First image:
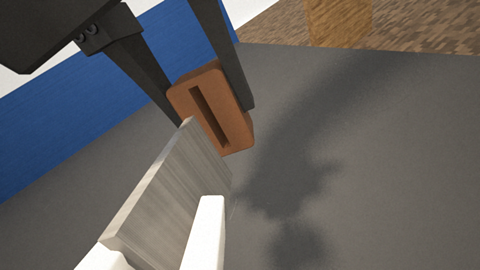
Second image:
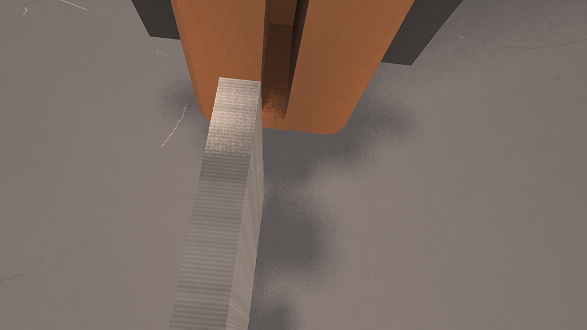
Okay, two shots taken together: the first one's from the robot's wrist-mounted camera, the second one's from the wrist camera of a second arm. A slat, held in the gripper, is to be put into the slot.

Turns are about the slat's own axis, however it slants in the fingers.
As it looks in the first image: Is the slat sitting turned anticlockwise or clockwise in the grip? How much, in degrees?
26° anticlockwise
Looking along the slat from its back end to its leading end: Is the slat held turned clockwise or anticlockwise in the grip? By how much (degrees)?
26° anticlockwise
